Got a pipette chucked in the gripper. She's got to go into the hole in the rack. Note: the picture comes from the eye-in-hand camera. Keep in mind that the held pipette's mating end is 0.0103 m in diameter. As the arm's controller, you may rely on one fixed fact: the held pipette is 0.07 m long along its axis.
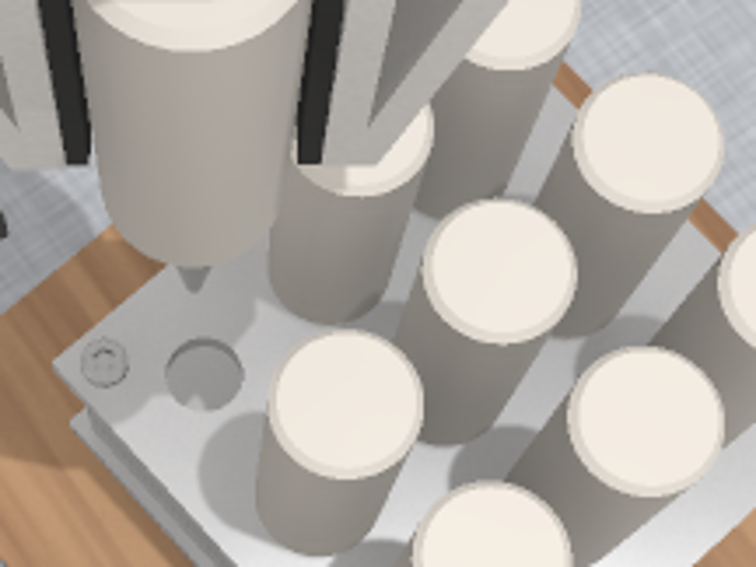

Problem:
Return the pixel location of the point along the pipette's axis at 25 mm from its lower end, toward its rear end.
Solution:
(193, 194)
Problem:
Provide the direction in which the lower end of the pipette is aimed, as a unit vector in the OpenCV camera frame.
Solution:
[0.00, 0.13, 0.99]
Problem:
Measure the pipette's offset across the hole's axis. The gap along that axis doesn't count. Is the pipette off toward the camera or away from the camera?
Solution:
toward the camera
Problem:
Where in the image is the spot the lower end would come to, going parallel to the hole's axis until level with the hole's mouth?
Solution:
(195, 400)
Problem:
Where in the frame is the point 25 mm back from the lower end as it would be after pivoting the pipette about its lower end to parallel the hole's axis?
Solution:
(192, 183)
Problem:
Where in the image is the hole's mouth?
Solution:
(204, 374)
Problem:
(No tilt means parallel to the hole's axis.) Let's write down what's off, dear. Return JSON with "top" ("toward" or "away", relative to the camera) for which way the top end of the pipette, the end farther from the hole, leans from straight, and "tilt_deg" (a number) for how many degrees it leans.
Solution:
{"top": "toward", "tilt_deg": 3}
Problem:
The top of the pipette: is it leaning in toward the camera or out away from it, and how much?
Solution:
In toward the camera, 3 degrees
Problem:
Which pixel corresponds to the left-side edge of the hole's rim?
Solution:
(165, 374)
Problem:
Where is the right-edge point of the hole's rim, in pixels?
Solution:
(242, 374)
